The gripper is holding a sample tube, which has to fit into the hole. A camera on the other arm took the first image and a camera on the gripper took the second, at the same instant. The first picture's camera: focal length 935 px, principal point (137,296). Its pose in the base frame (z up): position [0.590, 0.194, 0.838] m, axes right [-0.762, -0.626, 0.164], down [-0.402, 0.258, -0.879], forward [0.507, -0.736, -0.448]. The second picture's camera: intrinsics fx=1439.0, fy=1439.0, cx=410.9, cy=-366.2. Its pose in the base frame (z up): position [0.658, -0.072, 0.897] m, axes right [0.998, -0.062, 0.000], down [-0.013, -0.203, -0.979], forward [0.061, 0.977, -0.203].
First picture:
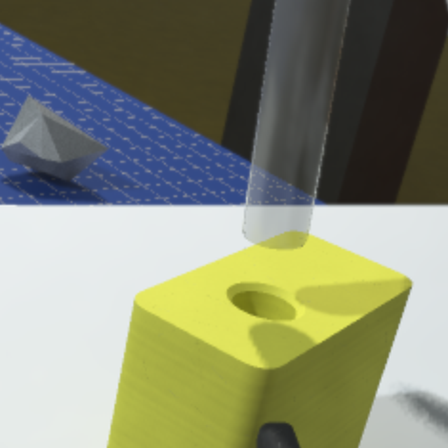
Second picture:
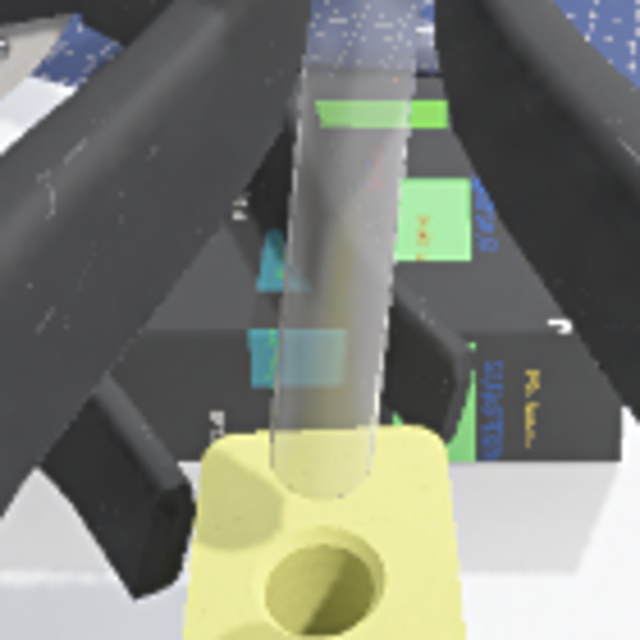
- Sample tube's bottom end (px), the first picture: (273,239)
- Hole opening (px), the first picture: (265,300)
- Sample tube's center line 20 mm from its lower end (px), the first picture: (292,121)
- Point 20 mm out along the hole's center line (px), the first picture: (292,195)
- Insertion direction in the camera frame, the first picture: [-0.16, 0.88, 0.45]
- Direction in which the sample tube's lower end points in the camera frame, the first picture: [-0.10, 0.92, 0.39]
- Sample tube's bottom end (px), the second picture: (320,462)
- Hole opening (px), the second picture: (319,580)
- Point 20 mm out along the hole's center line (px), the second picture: (316,417)
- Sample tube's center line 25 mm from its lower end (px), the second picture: (340,255)
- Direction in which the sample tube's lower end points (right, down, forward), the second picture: [-0.10, 0.97, 0.21]
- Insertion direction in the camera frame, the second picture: [0.00, 0.98, 0.20]
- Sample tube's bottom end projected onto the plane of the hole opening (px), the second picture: (321,561)
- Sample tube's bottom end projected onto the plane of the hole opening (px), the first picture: (257,303)
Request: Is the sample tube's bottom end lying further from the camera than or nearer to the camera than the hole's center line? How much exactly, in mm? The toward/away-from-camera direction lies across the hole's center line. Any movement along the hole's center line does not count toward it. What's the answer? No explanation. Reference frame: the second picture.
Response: Further, 2 mm
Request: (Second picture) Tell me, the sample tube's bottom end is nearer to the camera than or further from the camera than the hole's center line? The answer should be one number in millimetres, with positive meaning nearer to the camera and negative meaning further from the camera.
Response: -2
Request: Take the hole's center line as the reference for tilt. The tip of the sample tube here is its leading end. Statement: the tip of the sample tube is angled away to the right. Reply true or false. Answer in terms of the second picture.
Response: false
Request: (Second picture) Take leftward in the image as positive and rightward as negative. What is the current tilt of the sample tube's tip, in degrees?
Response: 6°
